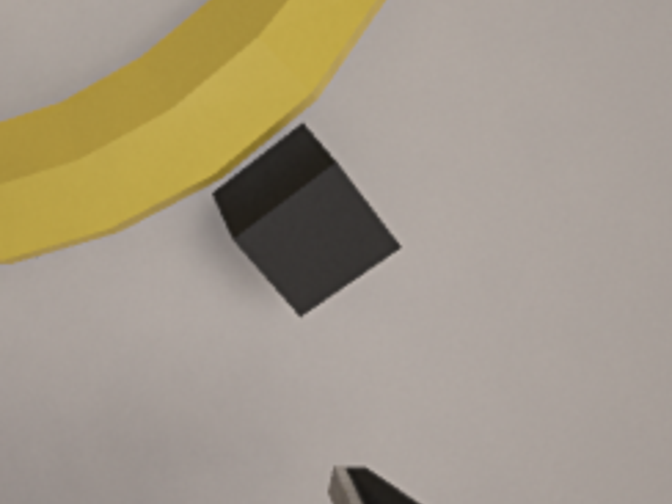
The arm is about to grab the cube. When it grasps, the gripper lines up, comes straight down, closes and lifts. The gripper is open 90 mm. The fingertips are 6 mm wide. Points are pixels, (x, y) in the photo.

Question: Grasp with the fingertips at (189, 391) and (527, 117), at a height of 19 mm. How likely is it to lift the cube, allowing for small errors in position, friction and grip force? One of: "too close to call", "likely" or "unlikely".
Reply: too close to call
